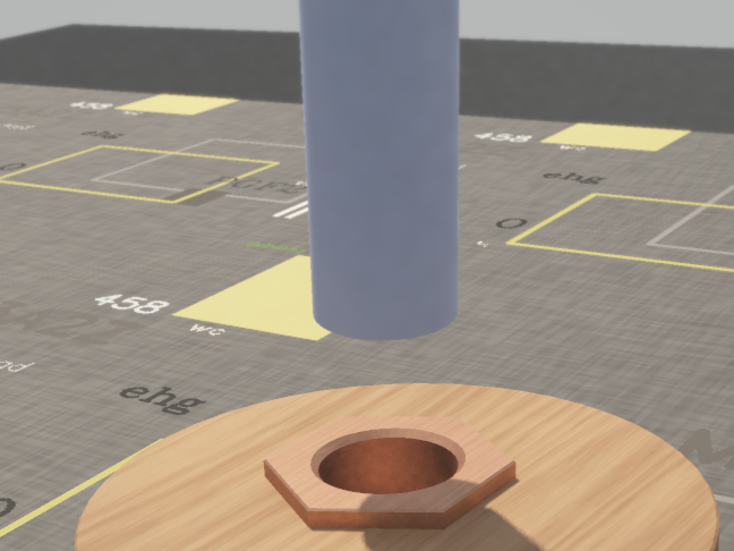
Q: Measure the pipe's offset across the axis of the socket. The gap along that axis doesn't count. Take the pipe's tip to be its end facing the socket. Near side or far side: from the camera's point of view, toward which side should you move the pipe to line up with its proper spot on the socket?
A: Far side

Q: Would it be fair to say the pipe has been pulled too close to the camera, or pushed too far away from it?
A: pulled

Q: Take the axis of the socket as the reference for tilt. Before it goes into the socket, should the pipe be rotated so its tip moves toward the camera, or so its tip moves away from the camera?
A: It should be rotated so its tip moves toward the camera.

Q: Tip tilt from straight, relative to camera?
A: 4.1° away from the camera.

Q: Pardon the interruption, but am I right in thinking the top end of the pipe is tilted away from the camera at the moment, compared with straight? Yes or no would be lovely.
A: No

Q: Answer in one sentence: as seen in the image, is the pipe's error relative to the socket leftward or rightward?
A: Its error is rightward.

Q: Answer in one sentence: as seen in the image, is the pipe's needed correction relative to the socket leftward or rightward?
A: Its needed correction is leftward.
